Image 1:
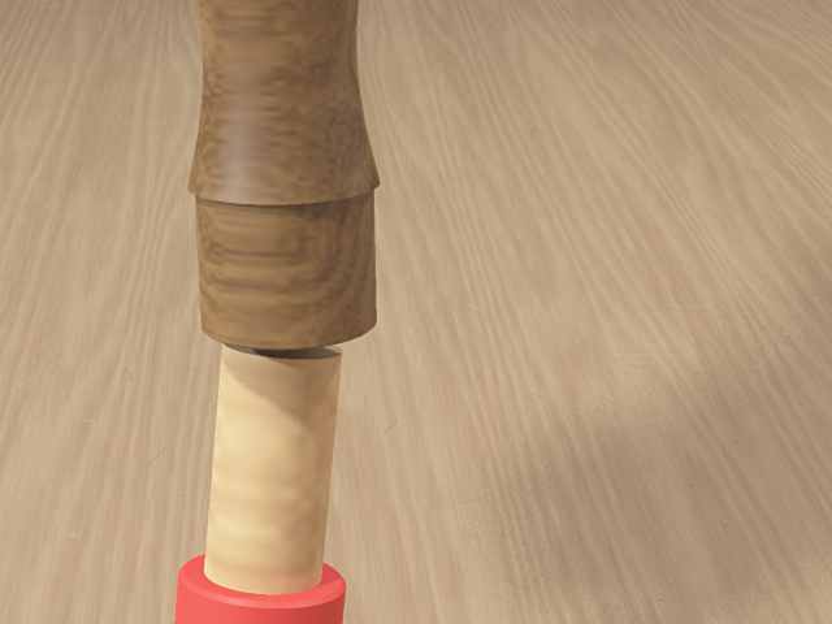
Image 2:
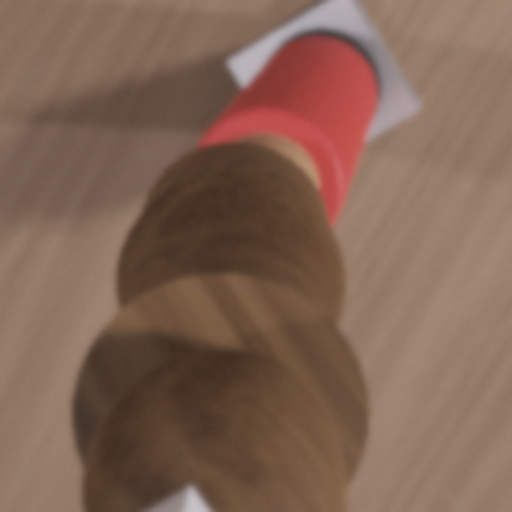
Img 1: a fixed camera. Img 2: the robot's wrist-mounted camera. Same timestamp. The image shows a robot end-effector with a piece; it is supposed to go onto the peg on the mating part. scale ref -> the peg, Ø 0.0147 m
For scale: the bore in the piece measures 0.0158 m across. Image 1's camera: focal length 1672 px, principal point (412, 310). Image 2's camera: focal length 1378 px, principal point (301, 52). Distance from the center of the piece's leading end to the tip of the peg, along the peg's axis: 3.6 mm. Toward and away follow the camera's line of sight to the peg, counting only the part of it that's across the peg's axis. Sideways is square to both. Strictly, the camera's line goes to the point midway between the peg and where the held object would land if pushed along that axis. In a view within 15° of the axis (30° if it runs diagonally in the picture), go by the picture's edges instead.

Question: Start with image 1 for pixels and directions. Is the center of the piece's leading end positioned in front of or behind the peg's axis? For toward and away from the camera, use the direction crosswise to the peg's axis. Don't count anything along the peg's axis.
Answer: in front
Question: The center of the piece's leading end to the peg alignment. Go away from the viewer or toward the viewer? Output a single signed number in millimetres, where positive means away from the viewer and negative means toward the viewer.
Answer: 4.3
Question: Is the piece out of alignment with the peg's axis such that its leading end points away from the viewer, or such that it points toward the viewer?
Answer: away
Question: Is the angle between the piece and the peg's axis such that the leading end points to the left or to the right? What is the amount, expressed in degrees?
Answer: 7° right
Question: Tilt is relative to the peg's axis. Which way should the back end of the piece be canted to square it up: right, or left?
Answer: It should be canted right.
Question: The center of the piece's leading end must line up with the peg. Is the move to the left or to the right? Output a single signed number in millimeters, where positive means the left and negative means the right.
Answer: 0.6
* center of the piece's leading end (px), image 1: (289, 324)
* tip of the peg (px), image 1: (282, 346)
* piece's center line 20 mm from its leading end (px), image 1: (283, 159)
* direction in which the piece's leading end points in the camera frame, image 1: [0.01, 0.96, 0.28]
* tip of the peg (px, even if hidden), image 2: (224, 256)
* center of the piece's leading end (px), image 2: (235, 233)
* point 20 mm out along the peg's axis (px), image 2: (186, 321)
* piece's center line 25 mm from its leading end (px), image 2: (229, 312)
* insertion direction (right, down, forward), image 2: [0.13, -0.18, 0.98]
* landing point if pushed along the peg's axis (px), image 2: (240, 223)
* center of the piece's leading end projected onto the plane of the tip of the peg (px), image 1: (286, 353)
